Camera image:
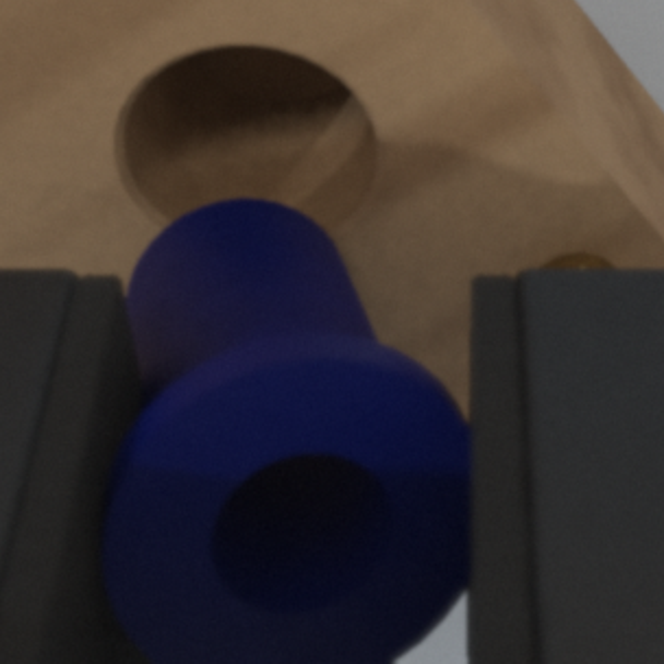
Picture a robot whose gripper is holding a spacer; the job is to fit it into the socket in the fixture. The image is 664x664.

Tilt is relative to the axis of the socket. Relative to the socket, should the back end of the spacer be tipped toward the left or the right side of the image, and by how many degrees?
Toward the left side, 11 degrees

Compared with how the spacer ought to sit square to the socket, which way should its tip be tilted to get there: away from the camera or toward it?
Toward it

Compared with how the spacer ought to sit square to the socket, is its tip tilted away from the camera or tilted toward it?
Away from the camera

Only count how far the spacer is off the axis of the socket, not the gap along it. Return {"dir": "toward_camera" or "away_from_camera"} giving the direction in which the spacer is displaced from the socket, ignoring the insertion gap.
{"dir": "away_from_camera"}
